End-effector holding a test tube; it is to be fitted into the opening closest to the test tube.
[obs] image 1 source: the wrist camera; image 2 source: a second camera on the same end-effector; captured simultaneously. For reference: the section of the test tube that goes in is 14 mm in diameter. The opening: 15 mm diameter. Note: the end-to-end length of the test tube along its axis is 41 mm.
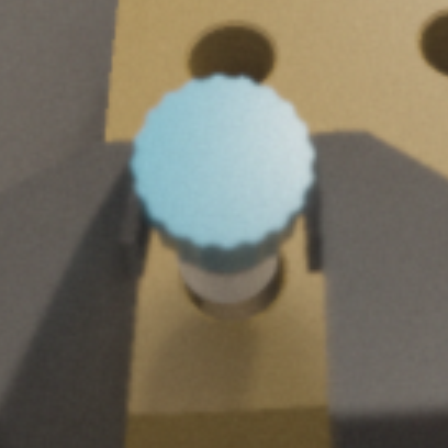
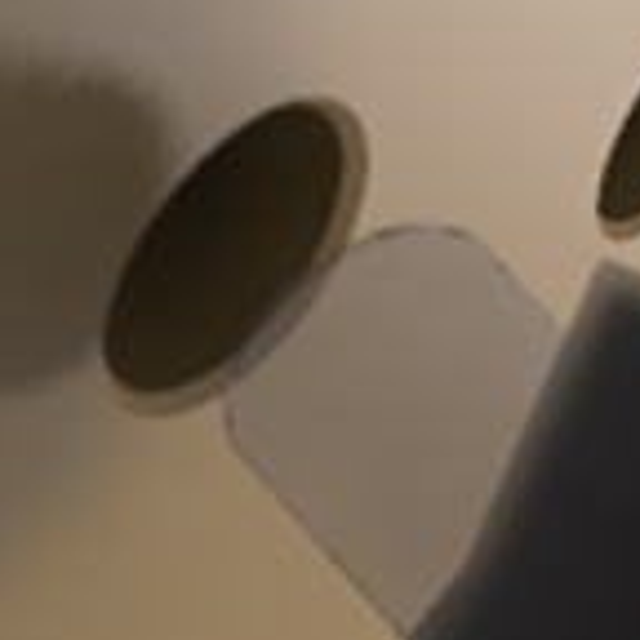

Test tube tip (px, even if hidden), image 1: [227, 255]
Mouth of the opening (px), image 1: [232, 272]
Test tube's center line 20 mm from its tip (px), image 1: [225, 216]
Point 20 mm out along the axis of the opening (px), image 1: [215, 207]
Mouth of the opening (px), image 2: [241, 260]
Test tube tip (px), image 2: [352, 336]
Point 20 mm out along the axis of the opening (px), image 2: [605, 513]
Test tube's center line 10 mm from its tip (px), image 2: [494, 492]
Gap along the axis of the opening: 6.2 mm
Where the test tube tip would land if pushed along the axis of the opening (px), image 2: [240, 259]
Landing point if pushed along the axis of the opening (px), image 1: [232, 273]

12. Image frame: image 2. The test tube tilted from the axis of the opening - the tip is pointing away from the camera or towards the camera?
Away

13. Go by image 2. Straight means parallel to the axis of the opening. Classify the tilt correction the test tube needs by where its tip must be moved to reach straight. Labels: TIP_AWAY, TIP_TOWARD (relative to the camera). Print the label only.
TIP_TOWARD

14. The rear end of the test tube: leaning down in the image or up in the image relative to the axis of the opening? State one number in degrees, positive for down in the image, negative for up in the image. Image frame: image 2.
11

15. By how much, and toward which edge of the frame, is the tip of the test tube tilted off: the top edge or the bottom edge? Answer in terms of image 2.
11° toward the top edge

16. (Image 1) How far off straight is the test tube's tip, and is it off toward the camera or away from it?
13°, away from the camera

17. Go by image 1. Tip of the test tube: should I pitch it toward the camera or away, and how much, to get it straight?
Toward, 13°
